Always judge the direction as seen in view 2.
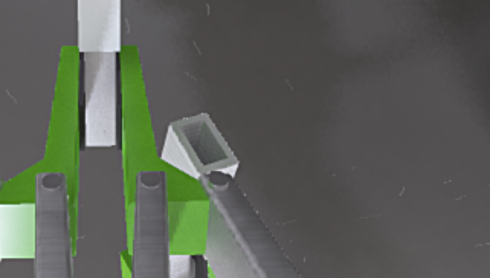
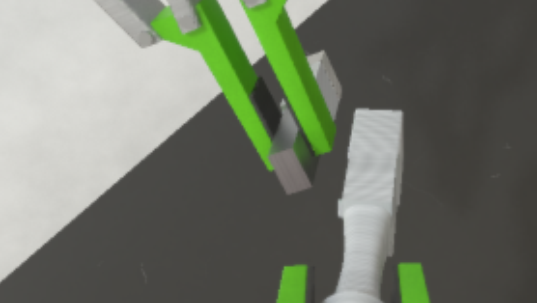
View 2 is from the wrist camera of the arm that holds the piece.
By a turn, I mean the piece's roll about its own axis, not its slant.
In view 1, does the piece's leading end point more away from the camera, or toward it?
toward
